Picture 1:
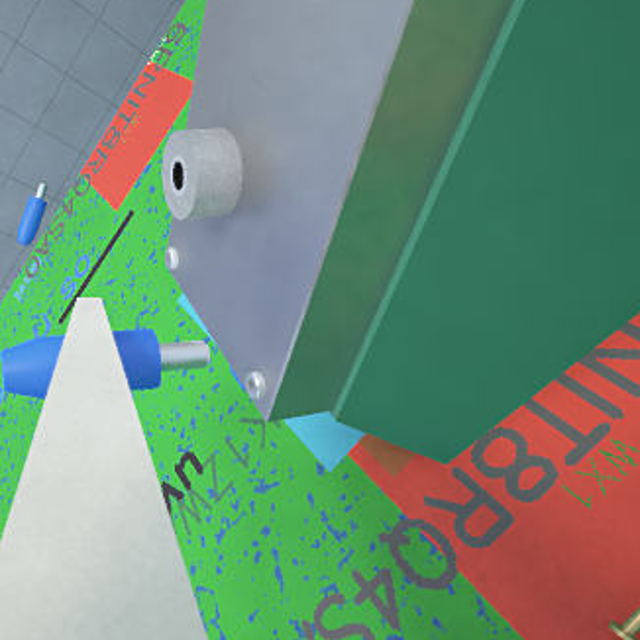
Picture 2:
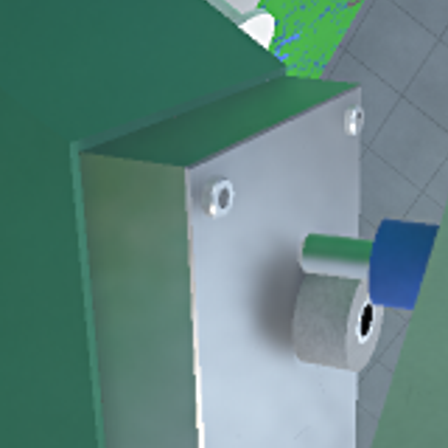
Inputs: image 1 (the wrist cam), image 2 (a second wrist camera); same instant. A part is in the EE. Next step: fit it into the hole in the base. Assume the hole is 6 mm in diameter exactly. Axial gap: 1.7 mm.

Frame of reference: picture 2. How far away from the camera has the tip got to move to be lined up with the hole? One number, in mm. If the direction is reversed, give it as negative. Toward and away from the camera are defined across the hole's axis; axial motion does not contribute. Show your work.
Picture 2: tip at (303, 251), hole at (366, 320)
Picture 1: tip at (206, 353), hole at (178, 175)
Let g be the gap along the axis, d the offset away from picture 2's camera, and s the offset downward in picture 2
s ≈ -8.6 mm
In picture 2 it looks -10.2 mm out along the axis: 0.95 g + 0.32 d + 0.01 s = -10.2
In picture 1 it looks 34.6 mm across the axis (down is positive): -0.81 d - 0.58 s = 34.6
Solving: g = 1.7 mm, d = -36.6 mm
Answer: 36.6
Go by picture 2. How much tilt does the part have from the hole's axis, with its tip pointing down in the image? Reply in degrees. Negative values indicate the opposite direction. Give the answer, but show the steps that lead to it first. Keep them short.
Tip at (303, 251)
10 mm back along its center line: (373, 260)
If it were straight, that would be at (371, 262)
The difference has a component of 2.5 px up in the image
At about 7.49 px/mm, that's 2.5 / 7.49 = 0.3 mm
Its tail end leans asin(0.3 / 10) = 2° that way, so its tip points down in the image
Answer: 2
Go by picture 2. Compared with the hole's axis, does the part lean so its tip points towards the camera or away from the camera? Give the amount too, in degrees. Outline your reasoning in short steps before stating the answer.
Tip at (303, 251)
10 mm back along its center line: (373, 260)
If it were straight, that would be at (371, 262)
The difference has a component of 1.8 px away from the camera
At about 2.45 px/mm, that's 1.8 / 2.45 = 0.7 mm
Its tail end leans asin(0.7 / 10) = 4° that way, so its tip points towards the camera
Answer: Towards, 4°
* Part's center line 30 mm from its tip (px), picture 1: (54, 366)
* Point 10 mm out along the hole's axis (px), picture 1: (132, 179)
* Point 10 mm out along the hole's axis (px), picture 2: (420, 329)
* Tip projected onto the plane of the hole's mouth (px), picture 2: (291, 249)
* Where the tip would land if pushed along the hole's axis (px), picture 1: (214, 352)
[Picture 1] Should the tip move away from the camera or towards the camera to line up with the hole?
Away
